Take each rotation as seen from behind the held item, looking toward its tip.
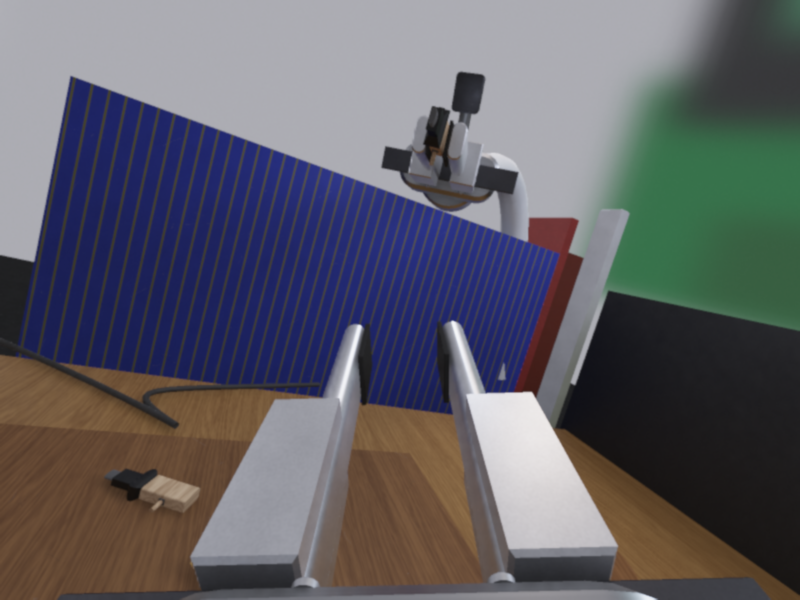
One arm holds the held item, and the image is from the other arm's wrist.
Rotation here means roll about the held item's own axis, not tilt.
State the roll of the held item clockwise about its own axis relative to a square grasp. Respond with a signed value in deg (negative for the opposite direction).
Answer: -4
